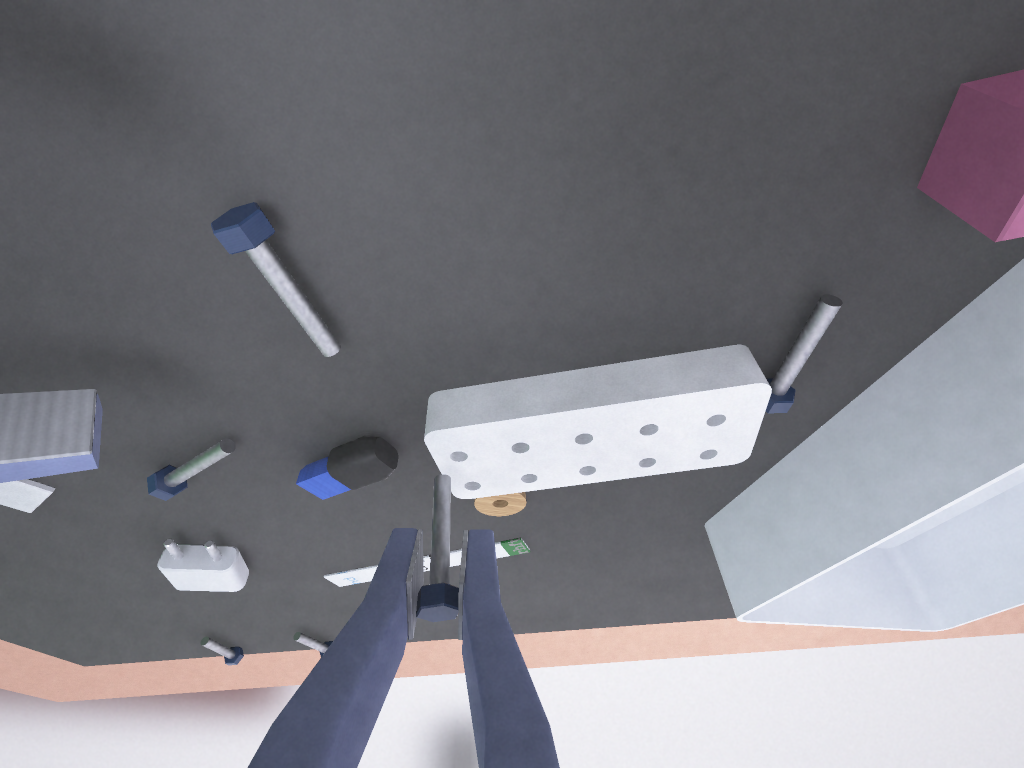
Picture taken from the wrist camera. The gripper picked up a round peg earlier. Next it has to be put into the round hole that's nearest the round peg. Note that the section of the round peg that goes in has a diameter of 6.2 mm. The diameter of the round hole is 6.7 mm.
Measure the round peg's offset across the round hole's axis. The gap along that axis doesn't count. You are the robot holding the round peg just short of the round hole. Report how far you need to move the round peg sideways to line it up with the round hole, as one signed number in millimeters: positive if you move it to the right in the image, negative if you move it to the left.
+5.5 mm
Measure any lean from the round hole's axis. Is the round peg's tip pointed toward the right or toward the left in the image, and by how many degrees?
Toward the left, 2°
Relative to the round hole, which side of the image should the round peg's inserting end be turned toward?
Right
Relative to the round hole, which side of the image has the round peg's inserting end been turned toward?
Left
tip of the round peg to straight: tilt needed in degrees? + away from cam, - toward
-2°
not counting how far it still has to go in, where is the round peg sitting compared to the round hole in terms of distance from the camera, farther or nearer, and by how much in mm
farther, 3.6 mm
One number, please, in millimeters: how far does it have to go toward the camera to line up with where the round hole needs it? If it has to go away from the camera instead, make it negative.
+3.6 mm
